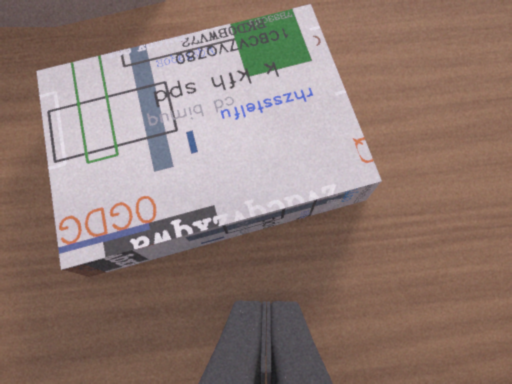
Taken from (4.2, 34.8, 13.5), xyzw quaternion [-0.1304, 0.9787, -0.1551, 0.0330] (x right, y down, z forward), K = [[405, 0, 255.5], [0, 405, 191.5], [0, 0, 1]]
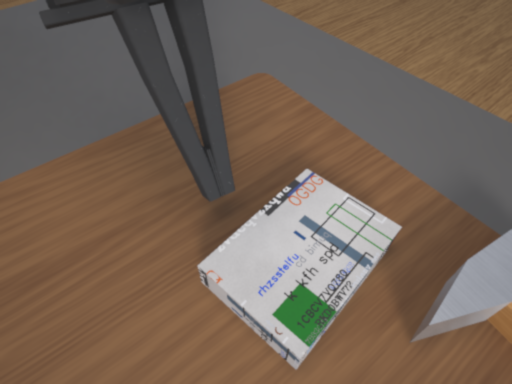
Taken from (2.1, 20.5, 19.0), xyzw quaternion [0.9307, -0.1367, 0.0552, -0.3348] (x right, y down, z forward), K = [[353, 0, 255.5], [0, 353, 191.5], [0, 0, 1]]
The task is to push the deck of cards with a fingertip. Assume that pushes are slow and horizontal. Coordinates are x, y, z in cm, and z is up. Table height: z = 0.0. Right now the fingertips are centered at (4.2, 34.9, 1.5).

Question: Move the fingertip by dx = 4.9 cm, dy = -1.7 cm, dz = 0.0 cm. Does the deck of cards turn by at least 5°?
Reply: Yes
